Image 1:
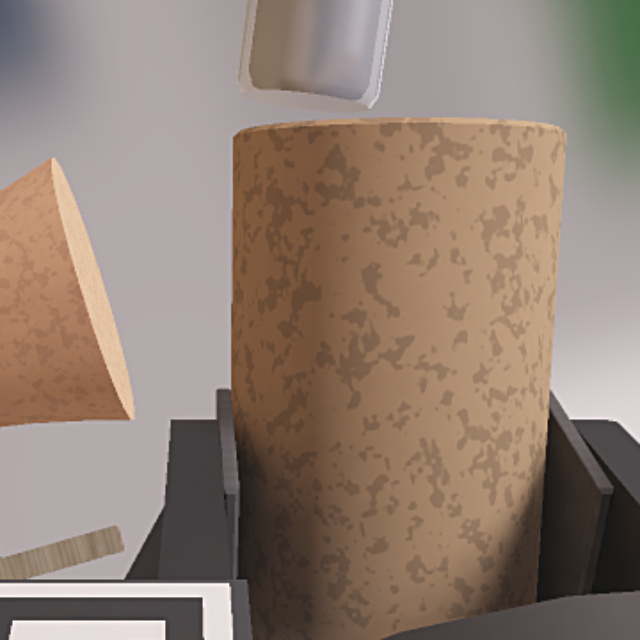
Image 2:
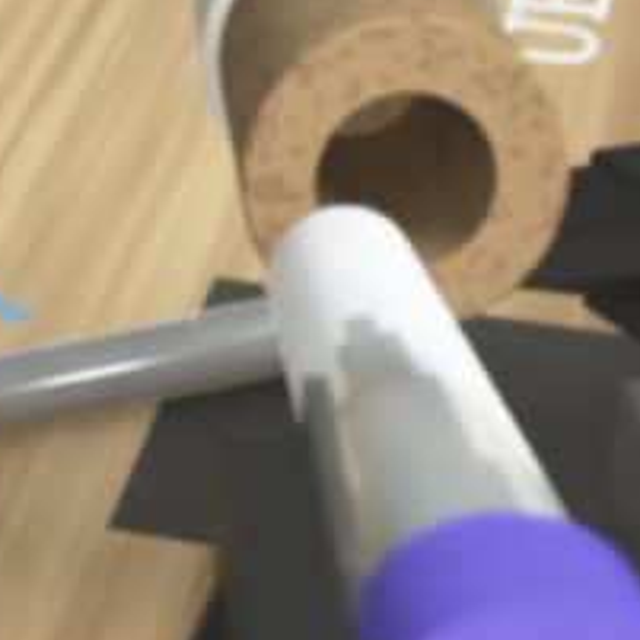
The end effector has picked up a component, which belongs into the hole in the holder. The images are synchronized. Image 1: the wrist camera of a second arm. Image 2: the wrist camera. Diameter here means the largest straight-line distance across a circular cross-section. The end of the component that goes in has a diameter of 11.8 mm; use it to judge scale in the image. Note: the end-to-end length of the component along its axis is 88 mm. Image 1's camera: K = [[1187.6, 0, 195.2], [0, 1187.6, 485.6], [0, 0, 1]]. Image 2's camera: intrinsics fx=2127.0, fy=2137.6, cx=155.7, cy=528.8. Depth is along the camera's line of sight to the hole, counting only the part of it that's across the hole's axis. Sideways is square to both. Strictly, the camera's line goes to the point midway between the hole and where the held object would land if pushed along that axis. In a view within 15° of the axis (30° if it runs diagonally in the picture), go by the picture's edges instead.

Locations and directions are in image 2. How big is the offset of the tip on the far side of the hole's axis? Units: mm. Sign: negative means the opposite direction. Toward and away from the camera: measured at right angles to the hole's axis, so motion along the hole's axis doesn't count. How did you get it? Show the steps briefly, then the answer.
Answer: Image 2: tip at [340, 279], hole at [405, 182]
Image 1: tip at [305, 101], hole at [396, 132]
Let g be the gap along the axis, d the offset away from image 2's camera, and s the offset to the right in image 2
s ≈ -7.2 mm
In image 2 it looks 4.8 mm out along the axis: 0.32 g + 0.95 d + 0.06 s = 4.8
In image 1 it looks 2.5 mm out along the axis: 1.0 g + 0.04 d + 0.07 s = 2.5
Solving: g = 2.8 mm, d = 4.6 mm
So: 4.6
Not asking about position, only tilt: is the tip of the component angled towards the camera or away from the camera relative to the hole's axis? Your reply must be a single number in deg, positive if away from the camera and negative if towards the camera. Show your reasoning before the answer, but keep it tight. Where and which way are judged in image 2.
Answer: If it were straight, the component would be seen about 20° from end-on
It's seen about 14° from end-on
Its back end leans 20 - 14 = 6° towards the camera, so its tip points away from the camera
So: 6
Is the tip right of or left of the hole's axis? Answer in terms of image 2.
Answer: Left
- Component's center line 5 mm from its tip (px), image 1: [314, 38]
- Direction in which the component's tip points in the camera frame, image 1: [-0.13, 0.97, 0.20]
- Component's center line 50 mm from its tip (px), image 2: [419, 475]
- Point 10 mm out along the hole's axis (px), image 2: [422, 222]
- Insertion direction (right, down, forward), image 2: [-0.02, -0.44, 0.90]
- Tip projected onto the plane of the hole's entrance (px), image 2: [337, 267]
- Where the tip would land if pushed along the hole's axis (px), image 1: [304, 137]
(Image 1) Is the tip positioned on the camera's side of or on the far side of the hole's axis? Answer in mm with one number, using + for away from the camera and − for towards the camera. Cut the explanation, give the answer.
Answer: 4.4
